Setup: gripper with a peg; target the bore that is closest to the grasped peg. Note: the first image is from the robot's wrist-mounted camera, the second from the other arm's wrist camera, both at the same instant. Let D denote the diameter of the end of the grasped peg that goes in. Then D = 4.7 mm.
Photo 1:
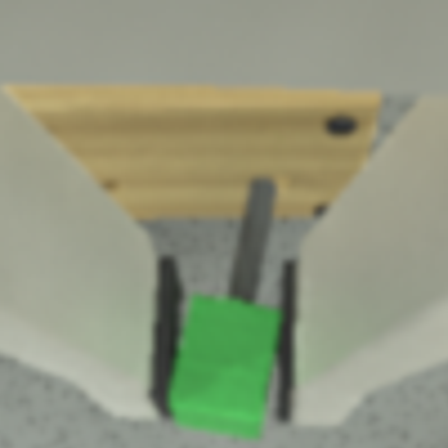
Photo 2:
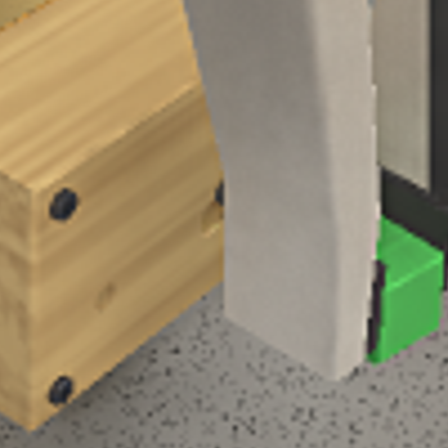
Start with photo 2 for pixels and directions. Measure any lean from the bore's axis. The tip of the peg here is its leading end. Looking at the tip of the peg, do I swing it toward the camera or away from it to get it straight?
Toward
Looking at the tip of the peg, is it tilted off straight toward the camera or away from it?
Away
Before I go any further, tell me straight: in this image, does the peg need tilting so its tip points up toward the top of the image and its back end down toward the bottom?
No
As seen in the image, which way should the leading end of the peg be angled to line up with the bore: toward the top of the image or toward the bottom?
bottom
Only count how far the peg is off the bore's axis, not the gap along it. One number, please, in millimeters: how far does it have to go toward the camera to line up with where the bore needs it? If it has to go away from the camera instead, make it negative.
-6.1 mm
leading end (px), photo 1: [264, 182]
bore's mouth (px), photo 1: [272, 184]
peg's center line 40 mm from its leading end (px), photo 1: [216, 419]
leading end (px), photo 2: [224, 189]
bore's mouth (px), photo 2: [214, 215]
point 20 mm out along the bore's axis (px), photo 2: [314, 270]
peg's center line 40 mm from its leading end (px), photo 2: [408, 309]
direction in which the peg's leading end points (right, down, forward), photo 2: [-0.62, -0.38, 0.69]
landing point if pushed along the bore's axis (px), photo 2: [211, 183]
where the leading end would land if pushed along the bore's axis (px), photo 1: [264, 167]
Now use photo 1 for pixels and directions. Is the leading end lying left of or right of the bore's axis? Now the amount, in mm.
left, 1.2 mm
